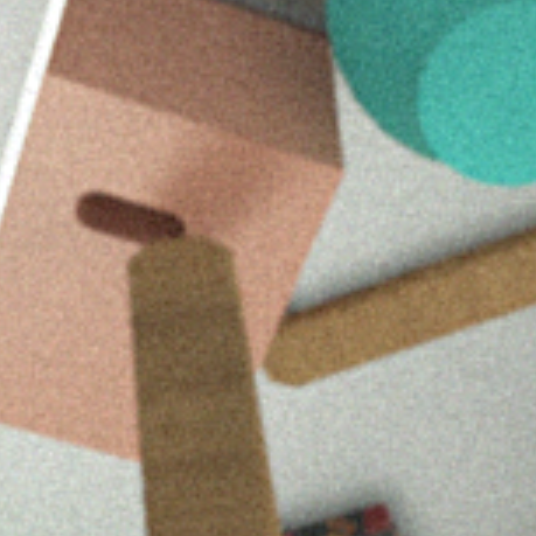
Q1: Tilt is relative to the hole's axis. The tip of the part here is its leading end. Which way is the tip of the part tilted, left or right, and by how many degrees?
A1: Left, 6 degrees
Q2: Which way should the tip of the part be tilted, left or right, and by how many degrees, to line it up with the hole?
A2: Right, 6 degrees
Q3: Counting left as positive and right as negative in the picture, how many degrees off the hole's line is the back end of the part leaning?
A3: -6°
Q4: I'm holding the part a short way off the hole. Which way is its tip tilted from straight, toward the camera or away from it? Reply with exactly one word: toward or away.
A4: toward
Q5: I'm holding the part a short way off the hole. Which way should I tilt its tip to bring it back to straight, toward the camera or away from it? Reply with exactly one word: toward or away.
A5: away
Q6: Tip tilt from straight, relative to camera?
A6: 3° toward the camera.
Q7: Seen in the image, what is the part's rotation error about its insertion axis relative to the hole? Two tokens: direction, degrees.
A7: anticlockwise 23
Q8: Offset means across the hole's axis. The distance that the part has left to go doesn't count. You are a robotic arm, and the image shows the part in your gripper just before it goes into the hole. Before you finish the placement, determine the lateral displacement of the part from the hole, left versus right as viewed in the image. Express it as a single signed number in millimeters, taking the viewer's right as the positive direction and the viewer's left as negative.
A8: +7 mm
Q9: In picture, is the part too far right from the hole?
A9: Yes
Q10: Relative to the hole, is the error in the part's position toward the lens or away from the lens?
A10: Away from the lens
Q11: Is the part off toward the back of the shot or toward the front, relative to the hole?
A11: Toward the back
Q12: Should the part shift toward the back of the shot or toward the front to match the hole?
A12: Toward the front
